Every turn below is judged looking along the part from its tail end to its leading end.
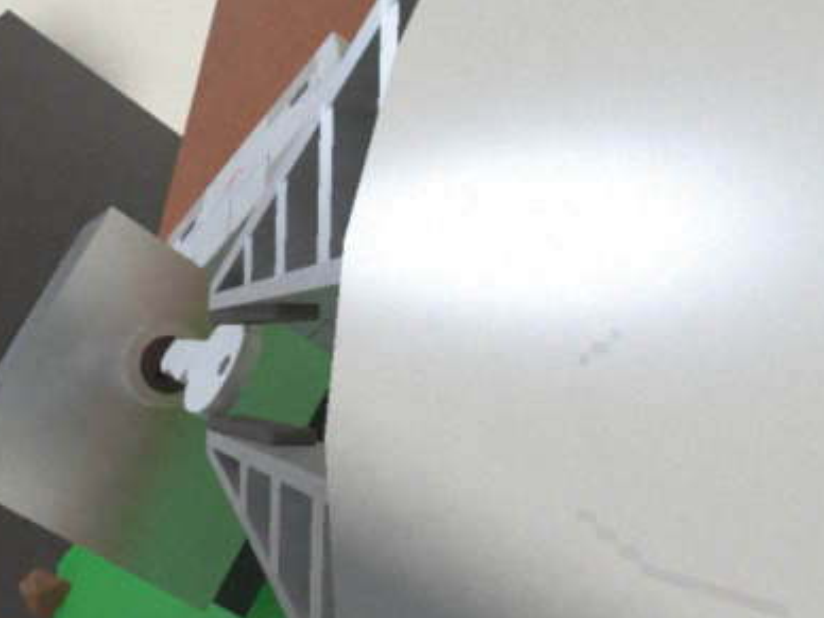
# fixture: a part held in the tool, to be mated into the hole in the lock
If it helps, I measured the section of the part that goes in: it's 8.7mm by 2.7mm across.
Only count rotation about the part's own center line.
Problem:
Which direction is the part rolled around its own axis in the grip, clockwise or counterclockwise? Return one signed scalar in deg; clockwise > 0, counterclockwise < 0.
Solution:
25

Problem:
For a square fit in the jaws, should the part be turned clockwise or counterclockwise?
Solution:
counterclockwise
